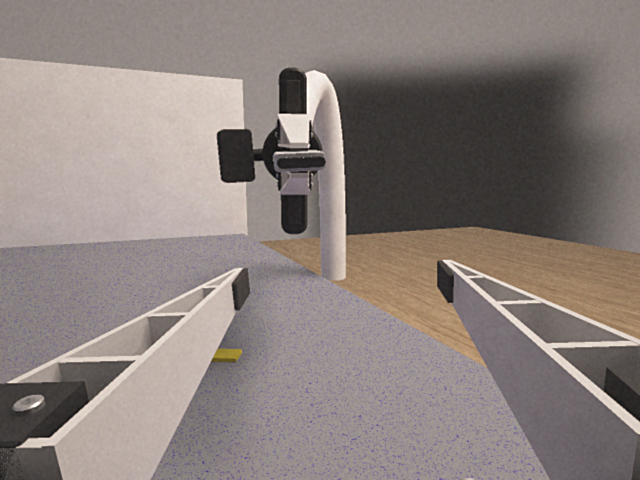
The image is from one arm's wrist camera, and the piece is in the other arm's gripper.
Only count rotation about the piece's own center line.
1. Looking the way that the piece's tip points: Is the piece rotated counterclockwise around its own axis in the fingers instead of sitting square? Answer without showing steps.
no
